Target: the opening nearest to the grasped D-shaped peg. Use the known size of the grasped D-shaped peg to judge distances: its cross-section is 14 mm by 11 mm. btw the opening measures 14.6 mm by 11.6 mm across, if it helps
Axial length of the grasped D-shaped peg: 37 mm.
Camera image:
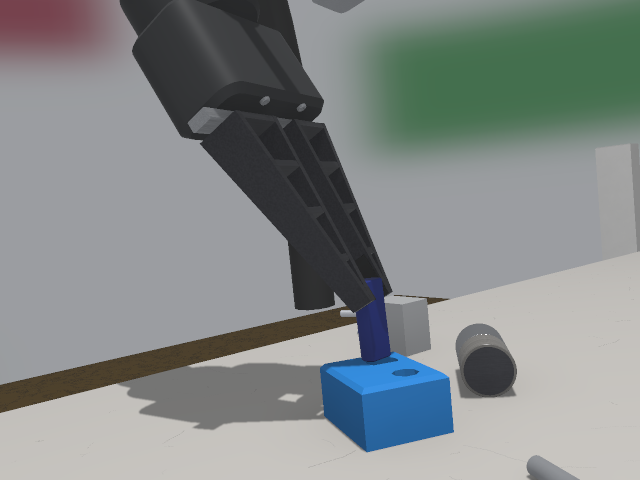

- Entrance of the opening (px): (382, 361)
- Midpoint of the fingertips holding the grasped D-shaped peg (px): (373, 302)
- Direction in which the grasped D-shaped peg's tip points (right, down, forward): [0.13, 0.99, 0.05]
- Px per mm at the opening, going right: 2.2
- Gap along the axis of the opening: 0 mm
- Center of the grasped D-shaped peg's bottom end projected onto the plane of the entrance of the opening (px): (376, 359)
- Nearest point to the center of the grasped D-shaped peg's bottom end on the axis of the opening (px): (381, 360)
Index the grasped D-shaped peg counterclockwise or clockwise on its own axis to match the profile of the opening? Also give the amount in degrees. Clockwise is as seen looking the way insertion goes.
Clockwise, 22.6 degrees
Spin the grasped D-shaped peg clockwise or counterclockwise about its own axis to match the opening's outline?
Clockwise
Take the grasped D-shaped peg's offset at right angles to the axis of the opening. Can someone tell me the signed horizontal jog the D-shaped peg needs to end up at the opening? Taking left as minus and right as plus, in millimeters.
+2 mm
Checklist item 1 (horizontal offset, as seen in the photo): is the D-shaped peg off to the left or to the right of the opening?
Left
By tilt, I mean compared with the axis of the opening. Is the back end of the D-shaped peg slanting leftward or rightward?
It slants leftward.
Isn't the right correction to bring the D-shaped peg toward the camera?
Yes
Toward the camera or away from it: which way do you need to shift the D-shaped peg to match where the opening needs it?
Toward
